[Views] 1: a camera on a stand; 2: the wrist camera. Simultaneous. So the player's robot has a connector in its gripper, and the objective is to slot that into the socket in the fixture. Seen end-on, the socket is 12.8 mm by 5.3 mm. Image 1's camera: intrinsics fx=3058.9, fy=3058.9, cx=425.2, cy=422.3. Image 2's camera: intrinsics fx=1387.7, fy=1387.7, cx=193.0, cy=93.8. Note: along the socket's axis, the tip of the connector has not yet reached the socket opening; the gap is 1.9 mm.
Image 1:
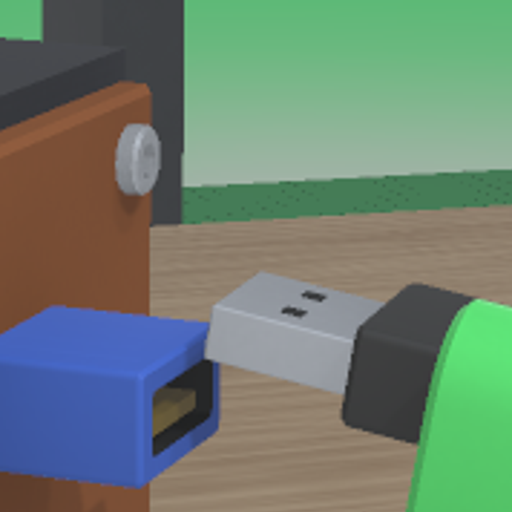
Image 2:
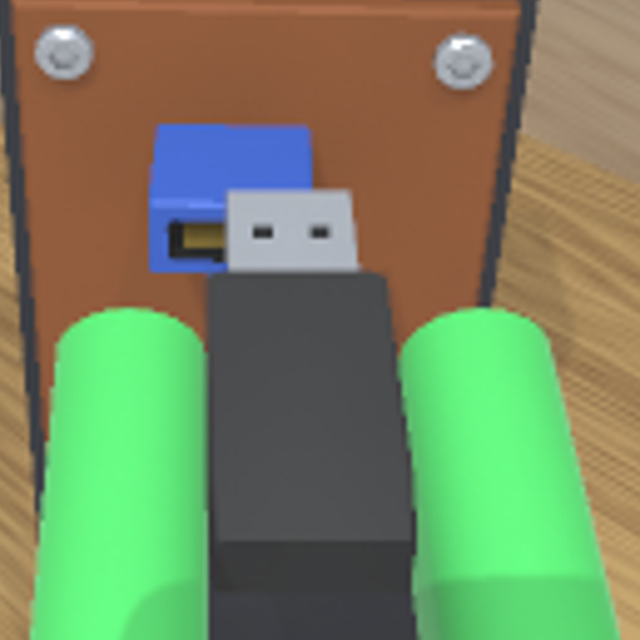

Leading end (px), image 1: (231, 313)
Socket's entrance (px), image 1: (183, 404)
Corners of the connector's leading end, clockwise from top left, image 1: (211, 304), (259, 269), (250, 322), (202, 359)
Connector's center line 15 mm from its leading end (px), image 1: (411, 360)
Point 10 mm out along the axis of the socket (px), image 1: (303, 418)
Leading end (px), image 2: (287, 204)
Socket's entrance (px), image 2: (230, 241)
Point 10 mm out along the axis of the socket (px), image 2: (228, 306)
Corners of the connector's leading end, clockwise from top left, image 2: (226, 188), (350, 188), (346, 220), (225, 220)
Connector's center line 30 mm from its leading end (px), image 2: (306, 468)
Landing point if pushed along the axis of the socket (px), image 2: (287, 193)
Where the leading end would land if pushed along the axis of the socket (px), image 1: (209, 311)

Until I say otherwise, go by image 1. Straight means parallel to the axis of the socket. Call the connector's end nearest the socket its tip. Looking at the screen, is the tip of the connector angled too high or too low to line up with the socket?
Too high

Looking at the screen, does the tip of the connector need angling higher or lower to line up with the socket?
Lower

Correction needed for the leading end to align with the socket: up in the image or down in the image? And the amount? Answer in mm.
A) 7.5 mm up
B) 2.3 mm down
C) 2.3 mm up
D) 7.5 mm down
D

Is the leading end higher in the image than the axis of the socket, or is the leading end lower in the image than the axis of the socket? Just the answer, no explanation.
Higher

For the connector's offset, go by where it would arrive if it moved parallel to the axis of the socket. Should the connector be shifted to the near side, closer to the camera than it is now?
Yes

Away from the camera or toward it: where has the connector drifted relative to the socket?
Away from it

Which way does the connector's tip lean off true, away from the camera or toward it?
Toward

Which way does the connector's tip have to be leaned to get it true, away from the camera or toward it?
Away

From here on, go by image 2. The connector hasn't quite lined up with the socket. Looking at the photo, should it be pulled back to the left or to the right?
It should be pulled back to the left.

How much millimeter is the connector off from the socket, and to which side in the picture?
5.7 mm to the right
